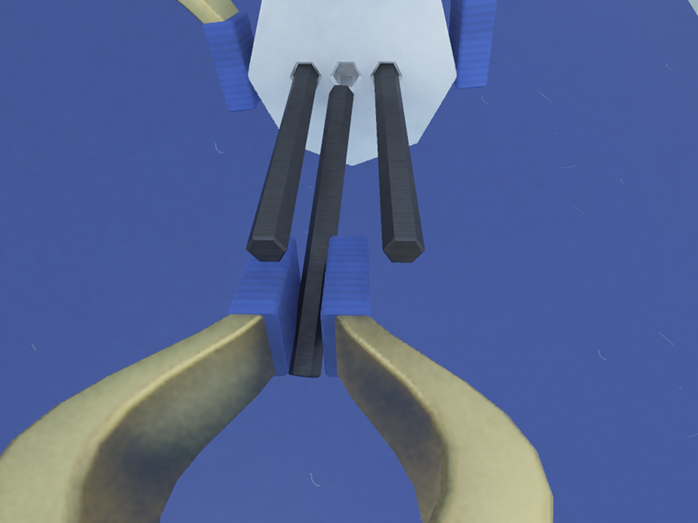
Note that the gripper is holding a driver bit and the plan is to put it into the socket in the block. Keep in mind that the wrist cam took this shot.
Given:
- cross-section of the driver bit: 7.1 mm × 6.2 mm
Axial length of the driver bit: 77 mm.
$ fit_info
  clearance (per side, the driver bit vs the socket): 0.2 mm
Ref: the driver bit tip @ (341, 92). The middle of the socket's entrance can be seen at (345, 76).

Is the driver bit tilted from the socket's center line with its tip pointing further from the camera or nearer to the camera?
Nearer
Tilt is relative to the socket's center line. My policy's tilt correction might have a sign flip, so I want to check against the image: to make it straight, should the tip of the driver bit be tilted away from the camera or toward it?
The tip should be tilted away from the camera.
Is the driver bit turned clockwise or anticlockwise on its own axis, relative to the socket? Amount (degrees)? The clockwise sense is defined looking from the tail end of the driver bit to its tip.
0 degrees
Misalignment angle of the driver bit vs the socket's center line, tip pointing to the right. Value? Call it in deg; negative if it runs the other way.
3
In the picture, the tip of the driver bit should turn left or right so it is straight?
left
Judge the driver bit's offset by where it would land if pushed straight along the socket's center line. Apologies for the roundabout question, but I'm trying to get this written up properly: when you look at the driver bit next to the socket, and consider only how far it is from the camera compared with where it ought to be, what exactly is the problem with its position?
It's too far from the camera
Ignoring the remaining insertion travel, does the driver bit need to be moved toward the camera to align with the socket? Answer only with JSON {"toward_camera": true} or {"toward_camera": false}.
{"toward_camera": true}
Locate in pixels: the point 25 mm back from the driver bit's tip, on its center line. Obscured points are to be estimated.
(331, 167)
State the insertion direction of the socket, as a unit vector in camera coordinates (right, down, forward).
[0.02, -0.75, 0.66]
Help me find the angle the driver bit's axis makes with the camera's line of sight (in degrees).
45
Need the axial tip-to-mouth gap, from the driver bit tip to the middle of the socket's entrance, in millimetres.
5
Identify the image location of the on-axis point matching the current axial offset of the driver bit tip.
(345, 84)
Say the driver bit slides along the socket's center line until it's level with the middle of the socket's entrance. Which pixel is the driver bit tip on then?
(342, 84)
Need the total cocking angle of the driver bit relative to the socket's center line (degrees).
21
